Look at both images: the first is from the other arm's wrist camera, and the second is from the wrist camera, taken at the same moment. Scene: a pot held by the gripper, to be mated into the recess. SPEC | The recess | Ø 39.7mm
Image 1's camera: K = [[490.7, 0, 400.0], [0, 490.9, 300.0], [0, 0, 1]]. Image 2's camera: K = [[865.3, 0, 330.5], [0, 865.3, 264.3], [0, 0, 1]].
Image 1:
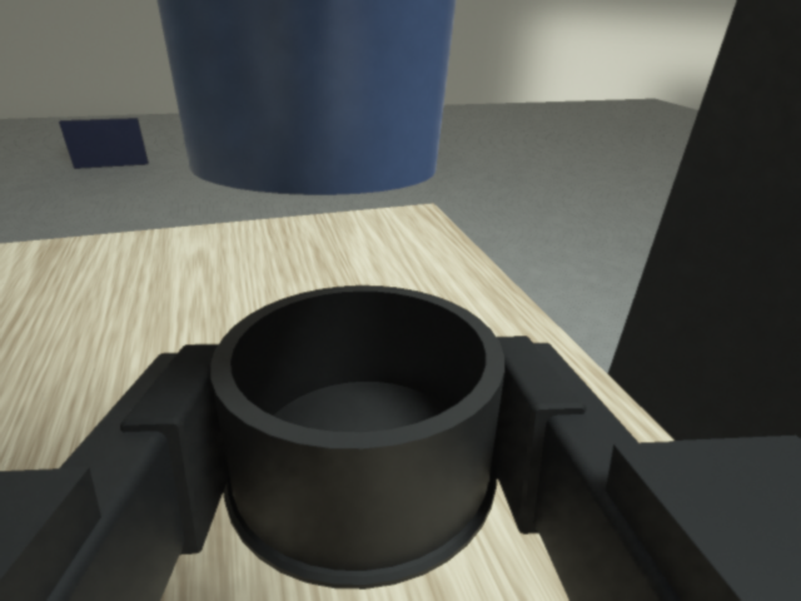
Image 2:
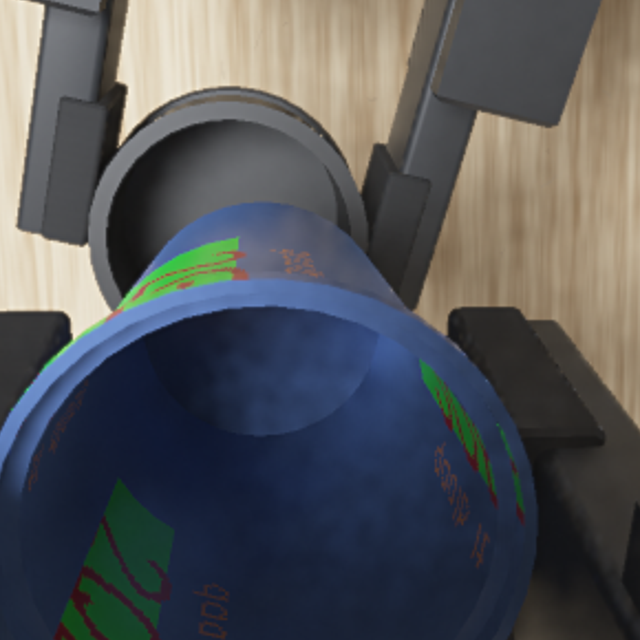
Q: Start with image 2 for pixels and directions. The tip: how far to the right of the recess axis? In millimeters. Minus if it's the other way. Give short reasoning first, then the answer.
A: Tip at [262, 324], recess at [230, 242]
Gap along the axis ≈ 27.6 mm
Pushed straight in, it lands at [258, 273]
Its miss has a component of 27.4 px right
Scale that way ≈ 6.14 px/mm
Offset = 27.4 / 6.14 = 4.5 mm
Answer: +4.5
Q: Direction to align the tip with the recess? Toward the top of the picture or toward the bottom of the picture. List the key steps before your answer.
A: Tip at [262, 324], recess at [230, 242]
Gap along the axis ≈ 27.6 mm
Pushed straight in, it lands at [258, 273]
Its miss has a component of 32.0 px toward the bottom of the picture
Scale that way ≈ 5.94 px/mm
Offset = 32.0 / 5.94 = 5.4 mm
Answer: Up
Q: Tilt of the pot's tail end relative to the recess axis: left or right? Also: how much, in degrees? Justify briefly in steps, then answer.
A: Tip at [262, 324]
50 mm back along its center line: [263, 518]
If it were straight, that would be at [278, 518]
The difference has a component of 15.4 px left
At about 12.86 px/mm, that's 15.4 / 12.86 = 1.2 mm
Its tail end leans asin(1.2 / 50) = 1° that way, so its tip points right
Answer: Left, 1 deg
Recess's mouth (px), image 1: [360, 345]
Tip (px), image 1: [317, 164]
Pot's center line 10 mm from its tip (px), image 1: [314, 86]
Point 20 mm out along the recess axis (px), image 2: [228, 272]
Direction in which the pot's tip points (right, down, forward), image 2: [-0.08, -0.24, 0.97]
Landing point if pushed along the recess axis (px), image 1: [326, 333]
